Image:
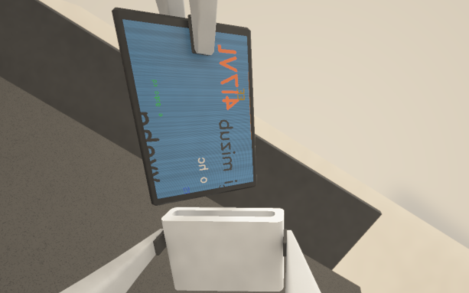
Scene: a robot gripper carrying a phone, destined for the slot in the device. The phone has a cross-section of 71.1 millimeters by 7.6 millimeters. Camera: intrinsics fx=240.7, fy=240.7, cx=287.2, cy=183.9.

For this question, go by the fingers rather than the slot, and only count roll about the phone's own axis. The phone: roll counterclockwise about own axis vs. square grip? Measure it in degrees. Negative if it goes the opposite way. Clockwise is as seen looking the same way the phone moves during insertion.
-26
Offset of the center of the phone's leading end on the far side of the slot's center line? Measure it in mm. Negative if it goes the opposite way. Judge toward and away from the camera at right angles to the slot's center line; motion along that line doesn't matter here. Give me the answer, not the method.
5
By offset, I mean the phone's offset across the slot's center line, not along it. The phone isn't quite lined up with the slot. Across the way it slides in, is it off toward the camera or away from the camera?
away
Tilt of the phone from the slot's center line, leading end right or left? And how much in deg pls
0°
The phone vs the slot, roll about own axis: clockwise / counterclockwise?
Counterclockwise
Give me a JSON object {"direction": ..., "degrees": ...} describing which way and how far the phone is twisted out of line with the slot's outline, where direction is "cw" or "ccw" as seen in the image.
{"direction": "ccw", "degrees": 32}
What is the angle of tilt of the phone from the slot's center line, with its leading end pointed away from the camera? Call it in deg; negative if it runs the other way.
0
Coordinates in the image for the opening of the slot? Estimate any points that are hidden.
(223, 213)
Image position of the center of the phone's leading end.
(209, 194)
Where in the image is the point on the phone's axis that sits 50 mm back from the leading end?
(200, 120)
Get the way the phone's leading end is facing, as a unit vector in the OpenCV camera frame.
[-0.01, 0.94, 0.35]
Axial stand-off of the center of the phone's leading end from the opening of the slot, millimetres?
13 mm
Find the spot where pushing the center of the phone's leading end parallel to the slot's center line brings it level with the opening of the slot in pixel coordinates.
(211, 211)
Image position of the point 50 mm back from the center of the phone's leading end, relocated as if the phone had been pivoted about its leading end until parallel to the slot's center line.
(200, 120)
